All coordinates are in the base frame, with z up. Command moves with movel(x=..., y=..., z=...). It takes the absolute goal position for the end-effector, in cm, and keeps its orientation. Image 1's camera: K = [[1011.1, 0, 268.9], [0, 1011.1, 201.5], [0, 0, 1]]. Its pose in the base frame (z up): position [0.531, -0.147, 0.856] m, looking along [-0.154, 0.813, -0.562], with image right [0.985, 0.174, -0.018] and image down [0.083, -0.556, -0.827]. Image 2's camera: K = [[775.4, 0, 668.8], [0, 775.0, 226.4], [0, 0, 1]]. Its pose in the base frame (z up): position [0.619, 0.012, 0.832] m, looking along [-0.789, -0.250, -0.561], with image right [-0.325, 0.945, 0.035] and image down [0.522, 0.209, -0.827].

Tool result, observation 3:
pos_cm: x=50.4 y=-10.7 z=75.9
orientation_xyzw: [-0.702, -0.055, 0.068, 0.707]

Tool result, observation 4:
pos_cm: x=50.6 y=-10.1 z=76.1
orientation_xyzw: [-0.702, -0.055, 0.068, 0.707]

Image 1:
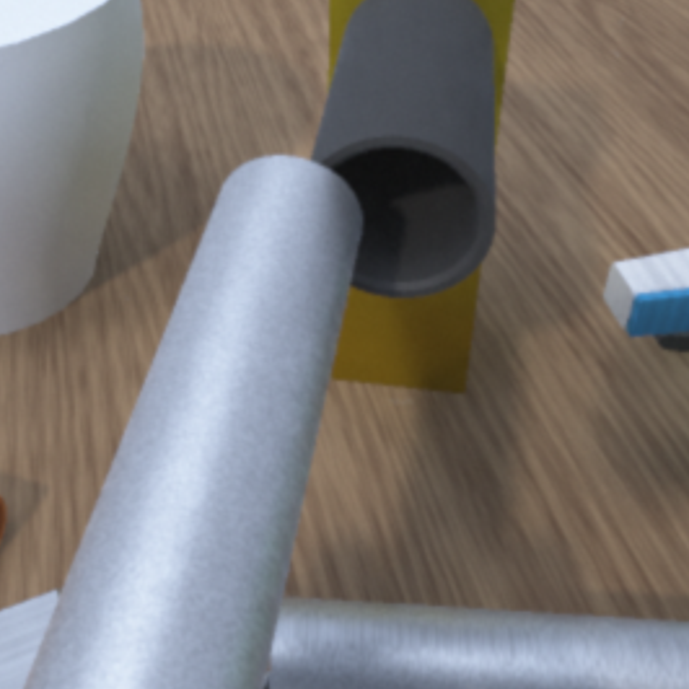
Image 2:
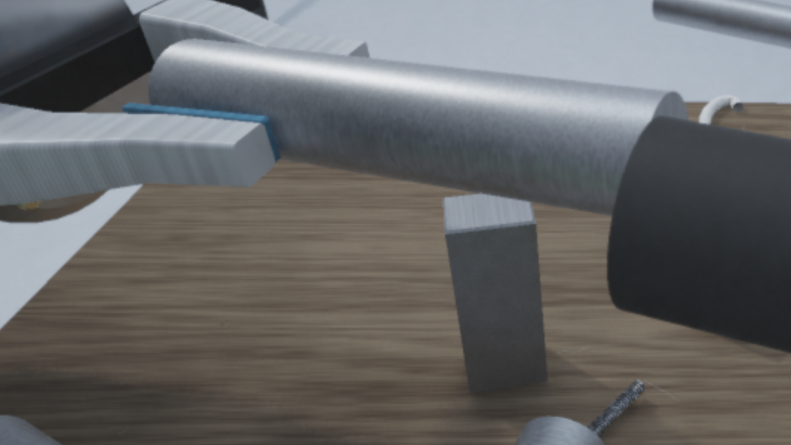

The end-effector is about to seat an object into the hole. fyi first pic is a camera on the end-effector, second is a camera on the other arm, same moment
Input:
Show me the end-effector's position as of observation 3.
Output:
x=50.4 y=-10.7 z=75.9
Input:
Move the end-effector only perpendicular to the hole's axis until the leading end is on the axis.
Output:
movel(x=52.2, y=-10.1, z=76.0)
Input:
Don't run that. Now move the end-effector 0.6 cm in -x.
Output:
movel(x=50.0, y=-10.1, z=76.1)
